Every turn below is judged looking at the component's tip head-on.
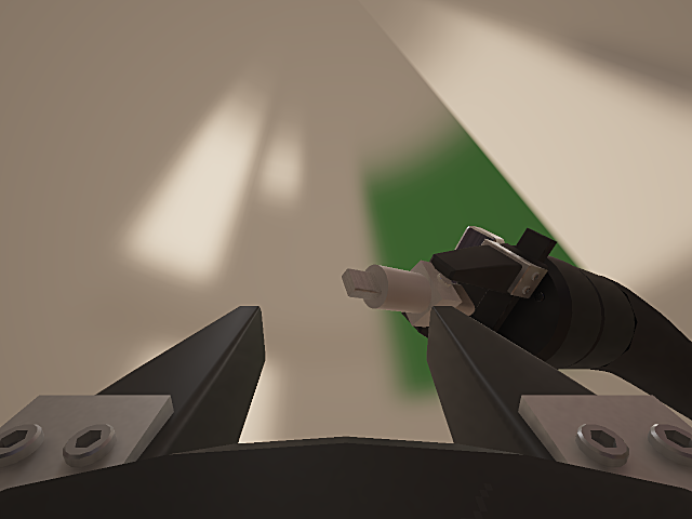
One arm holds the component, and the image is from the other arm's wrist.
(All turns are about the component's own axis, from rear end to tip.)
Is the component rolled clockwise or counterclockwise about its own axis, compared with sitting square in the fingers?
clockwise
